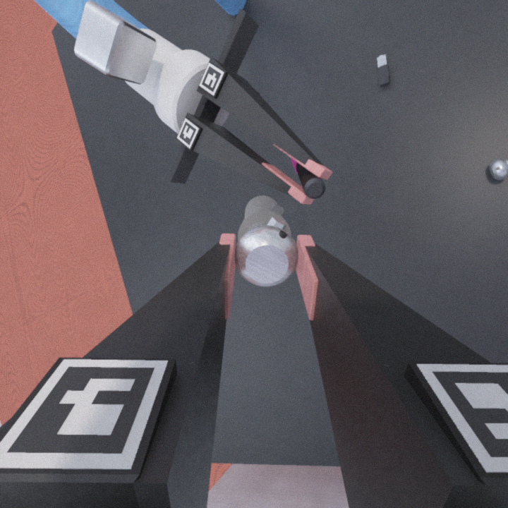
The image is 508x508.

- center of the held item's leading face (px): [262, 212]
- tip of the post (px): [315, 189]
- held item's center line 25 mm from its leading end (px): [263, 226]
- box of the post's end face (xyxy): [307, 182, 322, 196]
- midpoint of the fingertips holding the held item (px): [265, 250]
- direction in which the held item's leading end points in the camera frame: [0.00, -0.42, 0.91]
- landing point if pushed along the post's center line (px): [262, 209]

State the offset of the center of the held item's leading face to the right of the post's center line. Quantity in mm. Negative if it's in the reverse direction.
-33.3

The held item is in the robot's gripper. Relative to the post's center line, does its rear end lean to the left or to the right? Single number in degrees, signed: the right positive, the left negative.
+3

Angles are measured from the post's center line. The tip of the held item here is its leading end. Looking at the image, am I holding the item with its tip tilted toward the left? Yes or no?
Yes

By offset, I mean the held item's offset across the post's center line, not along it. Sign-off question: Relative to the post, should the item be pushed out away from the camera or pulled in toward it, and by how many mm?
In toward the camera, 5.6 mm

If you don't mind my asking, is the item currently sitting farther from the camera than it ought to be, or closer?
farther
